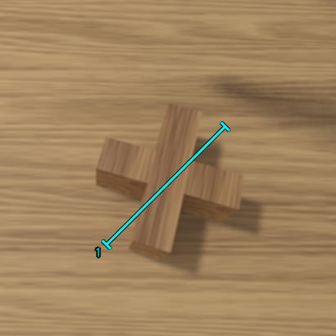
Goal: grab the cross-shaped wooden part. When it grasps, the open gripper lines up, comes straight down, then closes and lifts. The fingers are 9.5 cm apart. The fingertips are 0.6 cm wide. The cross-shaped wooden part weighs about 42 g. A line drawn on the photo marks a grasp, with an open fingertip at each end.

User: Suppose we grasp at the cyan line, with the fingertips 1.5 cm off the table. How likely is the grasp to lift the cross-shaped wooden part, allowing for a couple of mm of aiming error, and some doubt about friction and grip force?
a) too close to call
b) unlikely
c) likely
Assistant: c
